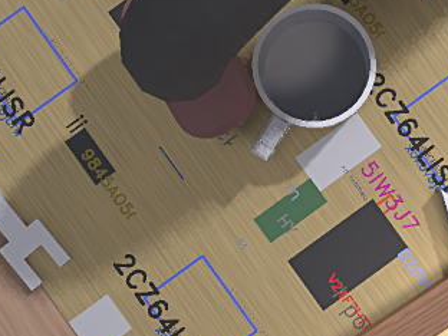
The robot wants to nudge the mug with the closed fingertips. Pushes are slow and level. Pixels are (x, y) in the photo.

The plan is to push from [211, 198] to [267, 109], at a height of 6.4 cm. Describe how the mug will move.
It slides along with almost no turn.
